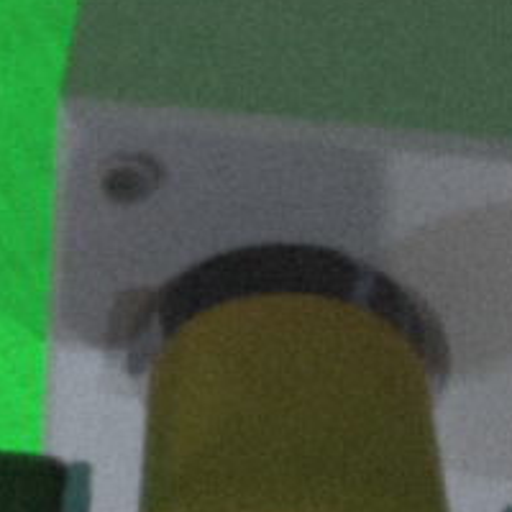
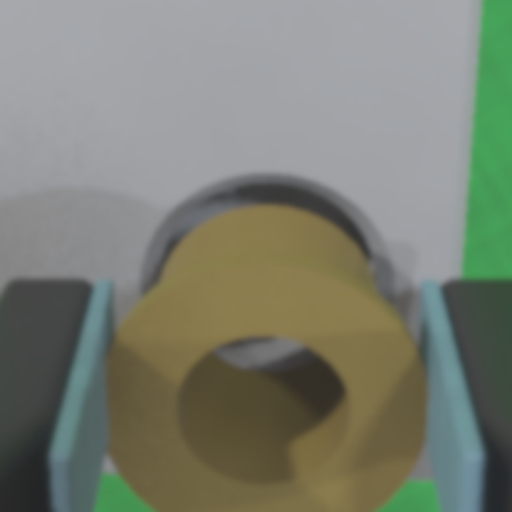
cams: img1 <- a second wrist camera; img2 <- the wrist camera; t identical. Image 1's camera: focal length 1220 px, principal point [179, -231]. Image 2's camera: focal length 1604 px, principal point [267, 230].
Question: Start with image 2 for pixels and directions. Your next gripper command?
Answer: It's lined up and straight, so guide it straight in.
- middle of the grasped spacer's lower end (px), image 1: [287, 397]
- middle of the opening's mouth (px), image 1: [286, 364]
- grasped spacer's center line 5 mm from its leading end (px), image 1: [290, 457]
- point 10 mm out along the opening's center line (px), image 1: [291, 482]
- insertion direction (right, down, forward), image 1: [0.05, -0.41, 0.91]
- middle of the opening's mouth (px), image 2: [267, 289]
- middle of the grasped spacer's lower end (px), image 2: [267, 304]
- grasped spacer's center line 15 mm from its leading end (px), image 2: [264, 384]
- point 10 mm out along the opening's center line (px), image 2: [265, 339]
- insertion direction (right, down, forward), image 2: [0.02, -0.43, 0.90]
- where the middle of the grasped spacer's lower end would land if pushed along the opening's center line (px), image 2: [268, 290]
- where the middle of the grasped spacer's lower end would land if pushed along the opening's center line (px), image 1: [286, 363]
